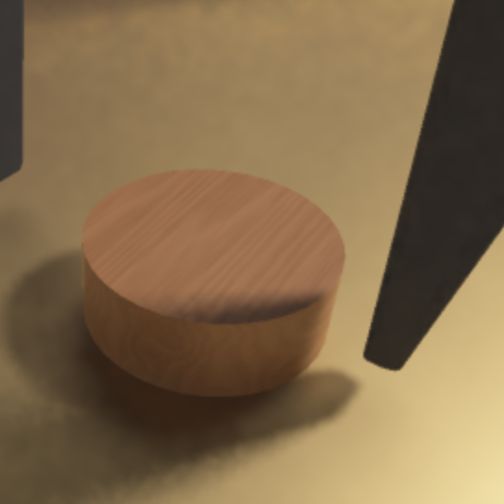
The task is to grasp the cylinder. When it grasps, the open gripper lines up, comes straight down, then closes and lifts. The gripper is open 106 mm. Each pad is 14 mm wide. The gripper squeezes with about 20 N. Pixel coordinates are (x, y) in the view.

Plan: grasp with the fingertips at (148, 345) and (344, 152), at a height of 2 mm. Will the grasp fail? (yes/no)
yes
